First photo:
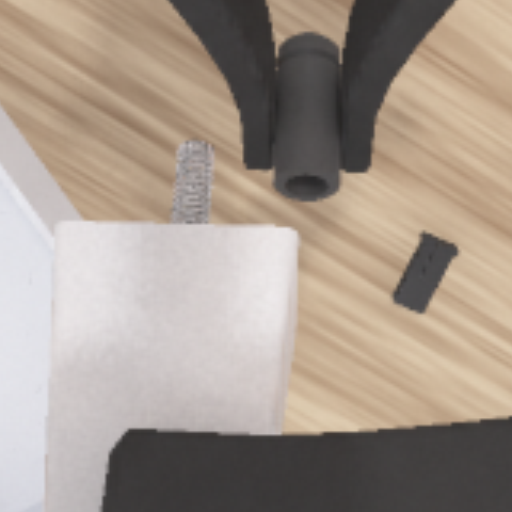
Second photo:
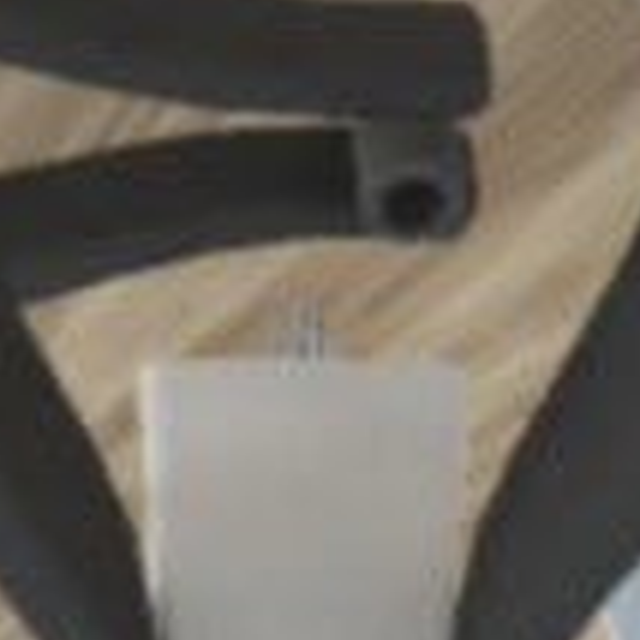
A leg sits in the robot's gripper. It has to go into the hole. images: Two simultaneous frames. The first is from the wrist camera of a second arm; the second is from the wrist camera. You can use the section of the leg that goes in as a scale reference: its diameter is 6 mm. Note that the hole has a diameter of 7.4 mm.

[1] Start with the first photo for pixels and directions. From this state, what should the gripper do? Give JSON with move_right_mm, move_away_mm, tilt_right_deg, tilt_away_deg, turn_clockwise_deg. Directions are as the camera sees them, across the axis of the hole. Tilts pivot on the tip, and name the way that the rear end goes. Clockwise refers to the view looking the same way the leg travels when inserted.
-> {"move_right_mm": 18.1, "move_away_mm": 10.5, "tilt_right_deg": 0, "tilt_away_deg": 0, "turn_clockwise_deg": 0}
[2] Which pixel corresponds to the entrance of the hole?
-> (306, 186)
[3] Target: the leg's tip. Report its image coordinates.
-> (196, 148)
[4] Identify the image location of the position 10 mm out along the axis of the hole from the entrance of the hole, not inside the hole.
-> (305, 240)
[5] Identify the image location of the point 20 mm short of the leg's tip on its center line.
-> (186, 264)
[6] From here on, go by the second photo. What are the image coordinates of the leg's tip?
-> (299, 327)
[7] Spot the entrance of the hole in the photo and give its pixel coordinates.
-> (412, 206)
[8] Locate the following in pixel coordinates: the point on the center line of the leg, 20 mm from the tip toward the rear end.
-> (300, 458)
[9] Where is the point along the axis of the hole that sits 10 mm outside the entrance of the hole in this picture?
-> (417, 270)
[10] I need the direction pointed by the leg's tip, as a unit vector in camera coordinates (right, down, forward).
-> [0.01, -0.79, 0.62]
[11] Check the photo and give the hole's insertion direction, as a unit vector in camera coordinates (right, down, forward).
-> [0.01, -0.79, 0.62]
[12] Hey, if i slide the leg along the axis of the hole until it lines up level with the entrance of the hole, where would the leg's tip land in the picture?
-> (299, 326)
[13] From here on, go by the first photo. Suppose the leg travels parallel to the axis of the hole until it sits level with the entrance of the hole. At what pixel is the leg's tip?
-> (196, 148)
